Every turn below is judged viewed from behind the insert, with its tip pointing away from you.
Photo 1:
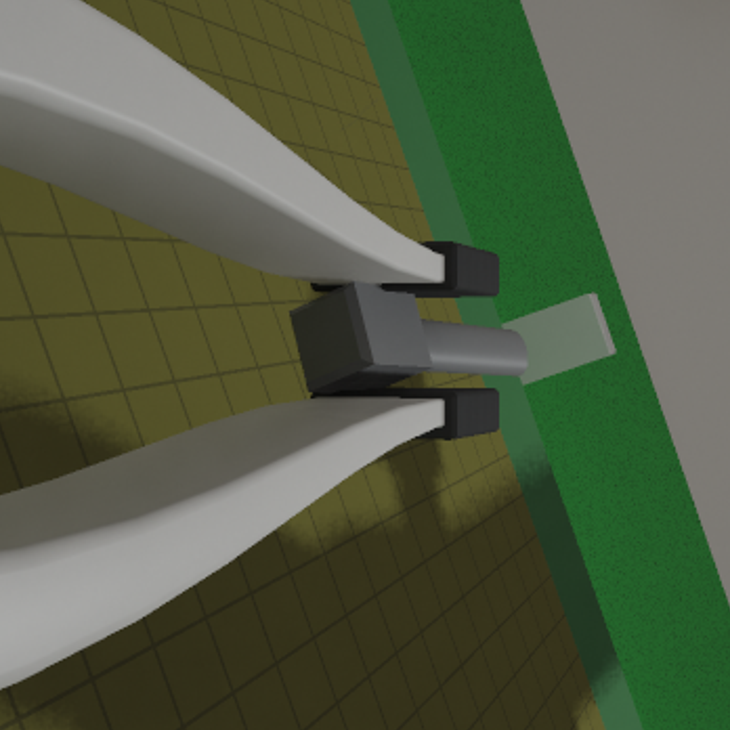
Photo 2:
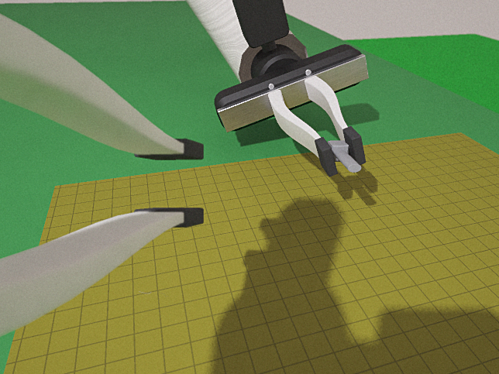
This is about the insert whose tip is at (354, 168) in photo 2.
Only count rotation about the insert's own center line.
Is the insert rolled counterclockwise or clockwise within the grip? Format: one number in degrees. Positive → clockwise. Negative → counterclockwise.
-19
